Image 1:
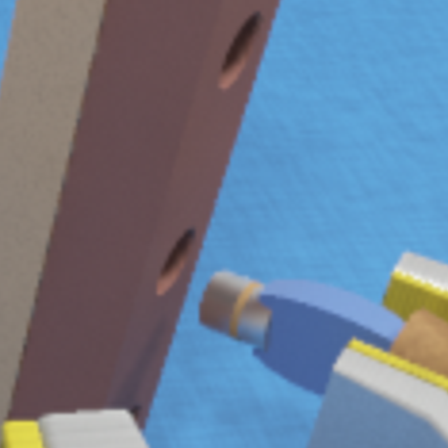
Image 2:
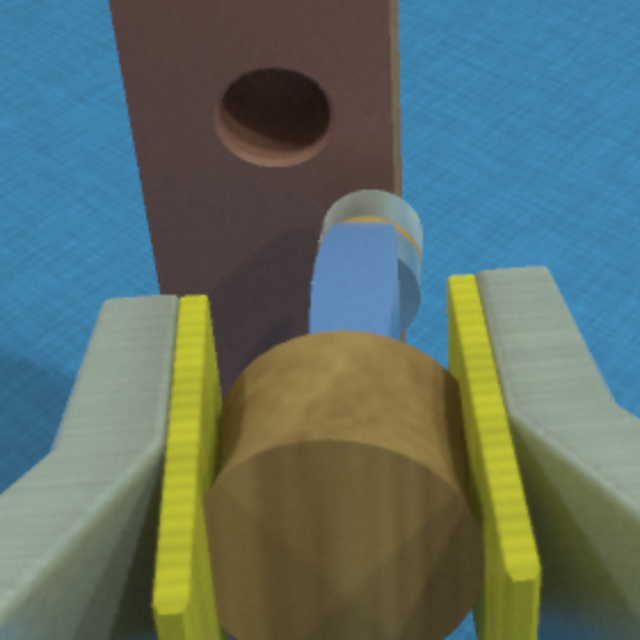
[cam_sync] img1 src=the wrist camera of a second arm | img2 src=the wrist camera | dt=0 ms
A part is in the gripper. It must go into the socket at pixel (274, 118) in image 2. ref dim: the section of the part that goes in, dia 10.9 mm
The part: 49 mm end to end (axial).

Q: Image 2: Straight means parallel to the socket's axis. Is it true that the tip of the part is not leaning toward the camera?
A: Yes
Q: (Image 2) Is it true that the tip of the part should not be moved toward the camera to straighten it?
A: No
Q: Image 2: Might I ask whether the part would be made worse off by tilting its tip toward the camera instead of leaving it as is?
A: No
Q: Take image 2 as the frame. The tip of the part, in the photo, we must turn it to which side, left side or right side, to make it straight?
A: left
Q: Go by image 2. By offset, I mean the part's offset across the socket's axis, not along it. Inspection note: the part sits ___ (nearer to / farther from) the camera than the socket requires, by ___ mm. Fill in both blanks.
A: Farther from, 10.9 mm
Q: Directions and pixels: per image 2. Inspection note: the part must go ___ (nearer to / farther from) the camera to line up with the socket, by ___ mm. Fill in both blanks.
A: Nearer to, 10.9 mm
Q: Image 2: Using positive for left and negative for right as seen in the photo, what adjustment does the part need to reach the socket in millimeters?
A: +10.6 mm
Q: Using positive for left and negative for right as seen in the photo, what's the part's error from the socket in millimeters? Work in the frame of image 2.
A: -10.6 mm
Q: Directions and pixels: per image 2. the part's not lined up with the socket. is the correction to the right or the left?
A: to the left
